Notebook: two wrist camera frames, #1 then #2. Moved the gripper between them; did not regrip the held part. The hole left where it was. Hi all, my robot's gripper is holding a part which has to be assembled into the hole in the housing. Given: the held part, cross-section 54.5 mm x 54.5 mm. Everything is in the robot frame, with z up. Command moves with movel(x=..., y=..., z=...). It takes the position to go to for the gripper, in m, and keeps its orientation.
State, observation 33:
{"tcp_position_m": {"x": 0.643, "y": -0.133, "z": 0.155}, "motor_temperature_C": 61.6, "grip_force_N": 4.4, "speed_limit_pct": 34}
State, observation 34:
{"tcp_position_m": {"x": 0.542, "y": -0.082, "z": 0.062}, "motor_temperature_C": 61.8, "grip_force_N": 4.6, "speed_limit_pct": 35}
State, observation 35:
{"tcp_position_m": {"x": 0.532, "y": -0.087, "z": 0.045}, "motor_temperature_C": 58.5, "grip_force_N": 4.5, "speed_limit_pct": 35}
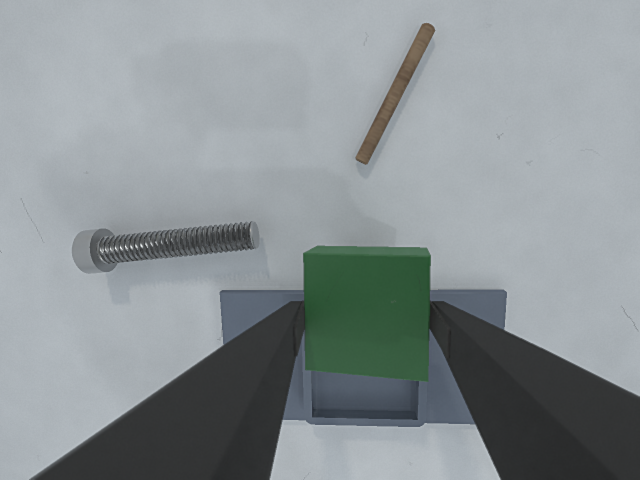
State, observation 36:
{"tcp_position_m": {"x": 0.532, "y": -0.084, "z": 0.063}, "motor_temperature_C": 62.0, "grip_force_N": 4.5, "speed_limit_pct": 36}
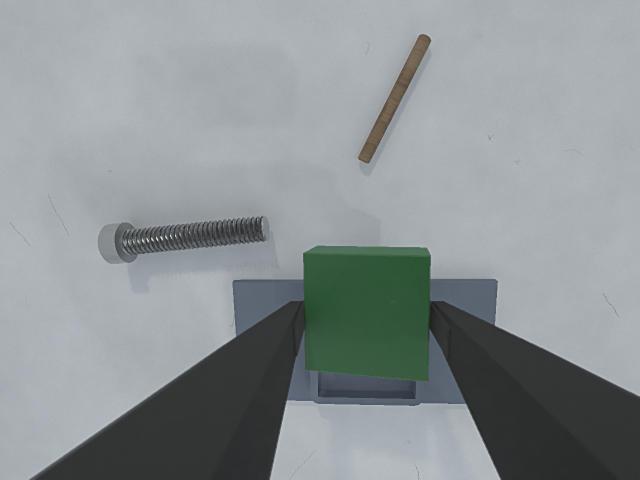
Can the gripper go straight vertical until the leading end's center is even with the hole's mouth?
movel(x=0.532, y=-0.084, z=0.036)

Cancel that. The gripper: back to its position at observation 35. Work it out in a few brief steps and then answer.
Now at {"x": 0.532, "y": -0.084, "z": 0.063}
Move by {"x": 0.000, "y": -0.003, "z": -0.018}
x: 0.532 + 0.000 = 0.532
y: -0.084 - 0.003 = -0.087
z: 0.063 - 0.018 = 0.045
Final answer: movel(x=0.532, y=-0.087, z=0.045)
